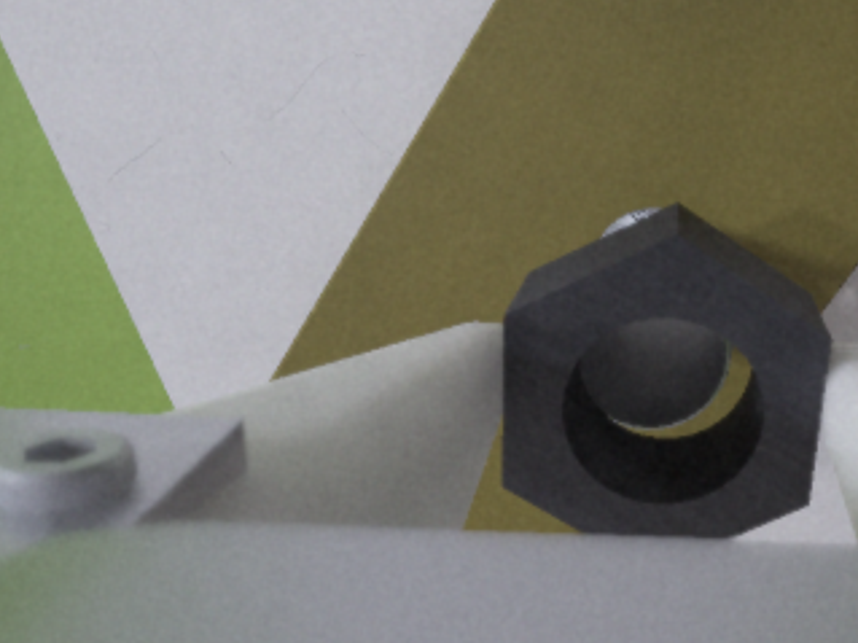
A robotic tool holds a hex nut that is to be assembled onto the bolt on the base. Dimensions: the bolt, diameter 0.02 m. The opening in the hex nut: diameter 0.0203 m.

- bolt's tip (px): (649, 356)
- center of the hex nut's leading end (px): (666, 358)
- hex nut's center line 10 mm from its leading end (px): (664, 389)
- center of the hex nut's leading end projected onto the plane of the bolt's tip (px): (666, 356)
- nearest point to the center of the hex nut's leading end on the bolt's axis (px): (649, 357)
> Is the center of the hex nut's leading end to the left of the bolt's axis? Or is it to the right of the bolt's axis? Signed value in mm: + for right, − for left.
1.9
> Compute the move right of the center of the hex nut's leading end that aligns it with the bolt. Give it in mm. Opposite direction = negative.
-1.9
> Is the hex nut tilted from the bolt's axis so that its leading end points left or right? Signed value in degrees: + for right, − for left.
1
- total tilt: 2°
